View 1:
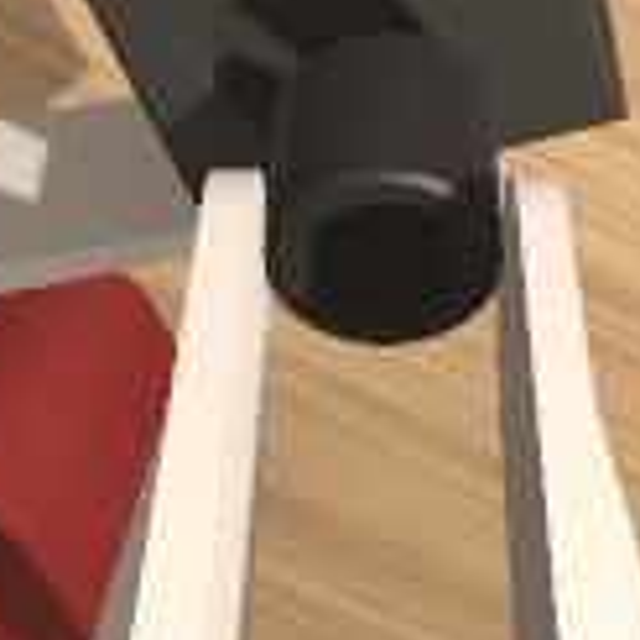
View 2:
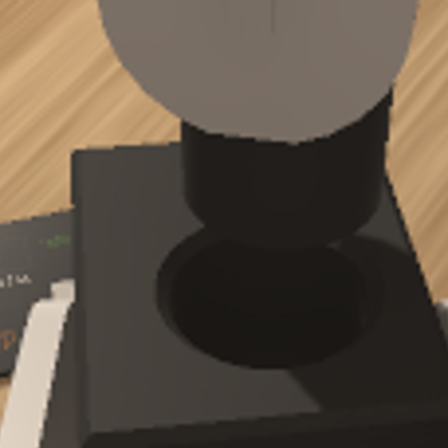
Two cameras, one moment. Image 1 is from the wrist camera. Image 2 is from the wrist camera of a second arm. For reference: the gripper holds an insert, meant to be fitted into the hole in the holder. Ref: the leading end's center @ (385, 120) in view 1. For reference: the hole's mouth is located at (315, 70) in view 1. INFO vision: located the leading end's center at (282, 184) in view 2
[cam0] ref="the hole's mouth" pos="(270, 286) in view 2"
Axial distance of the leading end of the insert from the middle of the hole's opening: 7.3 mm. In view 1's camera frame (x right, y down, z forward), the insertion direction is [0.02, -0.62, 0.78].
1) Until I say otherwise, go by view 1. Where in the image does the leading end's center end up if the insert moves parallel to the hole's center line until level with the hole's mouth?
(385, 69)
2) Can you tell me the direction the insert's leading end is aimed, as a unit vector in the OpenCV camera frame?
[0.02, -0.64, 0.77]
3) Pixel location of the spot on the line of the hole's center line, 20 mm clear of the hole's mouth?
(305, 221)
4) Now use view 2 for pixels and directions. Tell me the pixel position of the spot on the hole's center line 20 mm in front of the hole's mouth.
(273, 106)
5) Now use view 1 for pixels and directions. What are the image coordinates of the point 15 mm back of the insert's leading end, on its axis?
(383, 243)
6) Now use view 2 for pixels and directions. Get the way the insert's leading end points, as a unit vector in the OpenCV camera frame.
[-0.02, 0.75, 0.66]
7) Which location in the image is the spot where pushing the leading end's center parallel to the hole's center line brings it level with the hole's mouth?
(280, 243)
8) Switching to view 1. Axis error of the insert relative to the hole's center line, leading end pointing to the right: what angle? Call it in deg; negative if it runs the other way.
0
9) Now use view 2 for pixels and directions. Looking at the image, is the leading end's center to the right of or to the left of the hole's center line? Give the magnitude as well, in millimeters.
Right, 0.9 mm
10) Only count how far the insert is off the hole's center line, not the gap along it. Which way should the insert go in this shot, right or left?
It should go left.
